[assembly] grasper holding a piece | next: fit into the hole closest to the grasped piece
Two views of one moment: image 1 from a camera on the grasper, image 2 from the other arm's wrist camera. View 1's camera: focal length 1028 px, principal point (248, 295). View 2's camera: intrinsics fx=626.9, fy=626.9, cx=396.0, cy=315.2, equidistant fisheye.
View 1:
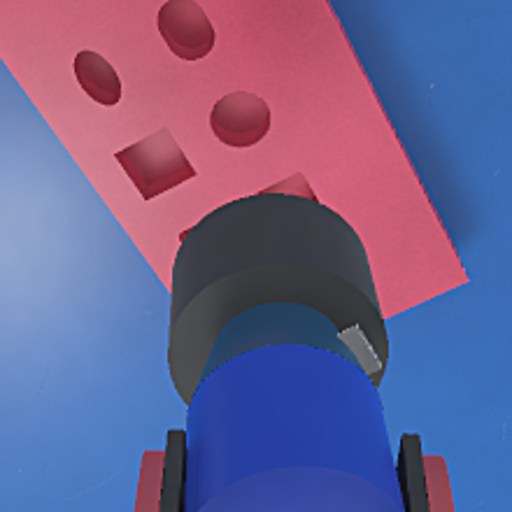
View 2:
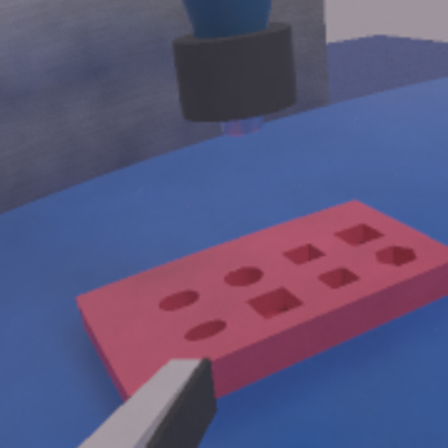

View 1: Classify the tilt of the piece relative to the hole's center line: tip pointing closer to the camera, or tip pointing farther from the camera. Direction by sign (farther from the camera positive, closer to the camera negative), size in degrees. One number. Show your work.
If it were straight, the piece would be seen about 32° from end-on
It's seen about 31° from end-on
Its back end leans 32 - 31 = 1° closer to the camera, so its tip points farther from the camera
Answer: 1
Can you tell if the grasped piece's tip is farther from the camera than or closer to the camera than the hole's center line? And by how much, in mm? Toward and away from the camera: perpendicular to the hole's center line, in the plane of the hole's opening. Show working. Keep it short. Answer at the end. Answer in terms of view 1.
View 1: tip at (268, 259), hole at (240, 120)
View 2: tip at (242, 129), hole at (243, 276)
Let g be the gap along the axis, d the offset away from view 1's camera, and s the offset to the right in view 1
s ≈ 2.9 mm
In view 1 it looks 25.1 mm out along the axis: 0.41 g + 0.91 d - 0.01 s = 25.1
In view 2 it looks 43.7 mm out along the axis: 0.88 g - 0.01 d + 0.47 s = 43.7
Solving: g = 48.2 mm, d = 5.9 mm
Answer: Farther, 5.9 mm
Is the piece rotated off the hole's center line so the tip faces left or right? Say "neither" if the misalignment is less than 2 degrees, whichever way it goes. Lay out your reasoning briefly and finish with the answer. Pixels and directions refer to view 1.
Tip at (268, 259)
50 mm back along its center line: (286, 443)
If it were straight, that would be at (289, 446)
The difference has a component of 1.9 px left
At about 7.11 px/mm, that's 1.9 / 7.11 = 0.3 mm
Its back end leans asin(0.3 / 50) = 0° that way
Answer: neither
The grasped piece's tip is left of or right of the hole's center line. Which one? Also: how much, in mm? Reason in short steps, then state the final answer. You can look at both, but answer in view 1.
Tip at (268, 259), hole at (240, 120)
Gap along the axis ≈ 48.1 mm
Pushed straight in, it lands at (256, 143)
Its miss has a component of 13.4 px right
Scale that way ≈ 4.58 px/mm
Offset = 13.4 / 4.58 = 2.9 mm
Answer: Right, 2.9 mm
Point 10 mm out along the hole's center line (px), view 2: (239, 248)
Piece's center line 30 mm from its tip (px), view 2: (231, 31)
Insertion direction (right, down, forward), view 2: [0.02, 0.84, 0.55]
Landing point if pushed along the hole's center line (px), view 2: (260, 269)
